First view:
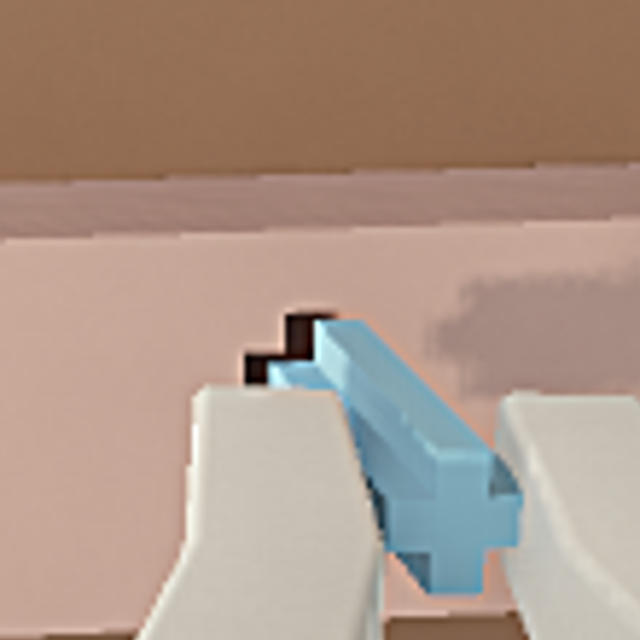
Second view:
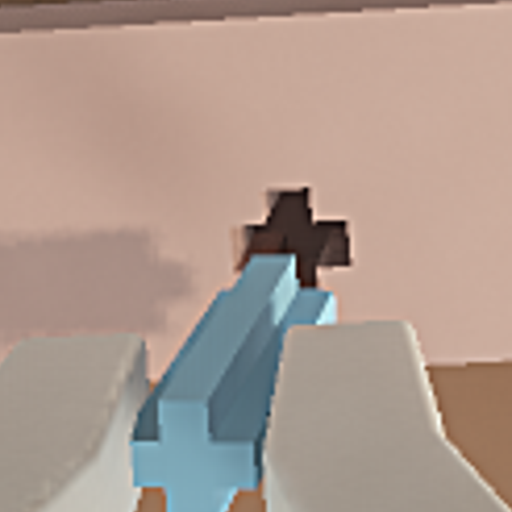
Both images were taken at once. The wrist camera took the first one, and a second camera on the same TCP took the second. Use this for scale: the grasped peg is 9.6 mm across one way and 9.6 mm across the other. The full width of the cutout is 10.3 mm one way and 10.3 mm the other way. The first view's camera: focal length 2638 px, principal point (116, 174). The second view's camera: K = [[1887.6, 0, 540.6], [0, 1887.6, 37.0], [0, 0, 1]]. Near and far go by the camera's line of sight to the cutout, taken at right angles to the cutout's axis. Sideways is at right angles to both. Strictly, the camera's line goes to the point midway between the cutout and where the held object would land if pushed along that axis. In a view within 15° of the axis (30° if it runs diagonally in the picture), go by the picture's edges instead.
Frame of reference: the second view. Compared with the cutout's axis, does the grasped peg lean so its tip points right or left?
right
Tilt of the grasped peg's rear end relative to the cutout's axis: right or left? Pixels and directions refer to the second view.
left
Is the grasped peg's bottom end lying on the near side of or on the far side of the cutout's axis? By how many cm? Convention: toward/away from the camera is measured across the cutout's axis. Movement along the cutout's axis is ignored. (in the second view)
0.25 cm to the far side
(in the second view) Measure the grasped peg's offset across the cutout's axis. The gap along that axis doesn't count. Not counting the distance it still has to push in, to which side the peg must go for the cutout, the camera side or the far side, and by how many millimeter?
To the camera side, 2.5 mm.
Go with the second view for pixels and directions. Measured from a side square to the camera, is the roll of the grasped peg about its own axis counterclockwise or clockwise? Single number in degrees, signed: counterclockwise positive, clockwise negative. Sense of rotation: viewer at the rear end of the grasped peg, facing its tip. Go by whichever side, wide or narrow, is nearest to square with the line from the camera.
32
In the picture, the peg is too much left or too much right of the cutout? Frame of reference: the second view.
Too much right
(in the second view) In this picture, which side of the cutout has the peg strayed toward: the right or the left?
It has strayed toward the right.
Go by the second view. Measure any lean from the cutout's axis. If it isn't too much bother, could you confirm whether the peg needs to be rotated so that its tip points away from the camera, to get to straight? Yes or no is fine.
Yes
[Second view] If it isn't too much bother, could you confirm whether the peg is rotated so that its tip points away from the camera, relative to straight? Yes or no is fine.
No
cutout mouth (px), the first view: (311, 376)
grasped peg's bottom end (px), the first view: (335, 383)
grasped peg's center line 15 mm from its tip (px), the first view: (399, 455)
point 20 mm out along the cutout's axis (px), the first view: (366, 487)
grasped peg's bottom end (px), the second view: (278, 309)
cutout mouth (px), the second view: (290, 246)
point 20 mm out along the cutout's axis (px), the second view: (253, 327)
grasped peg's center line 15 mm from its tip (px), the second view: (232, 388)
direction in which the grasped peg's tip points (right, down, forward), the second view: [0.10, -0.26, 0.96]
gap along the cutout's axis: 0.83 cm
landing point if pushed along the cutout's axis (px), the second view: (292, 277)
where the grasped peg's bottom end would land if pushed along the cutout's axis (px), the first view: (314, 342)
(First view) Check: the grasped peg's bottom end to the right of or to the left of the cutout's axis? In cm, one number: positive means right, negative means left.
0.13
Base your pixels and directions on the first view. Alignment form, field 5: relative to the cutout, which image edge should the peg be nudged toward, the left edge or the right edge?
Left edge
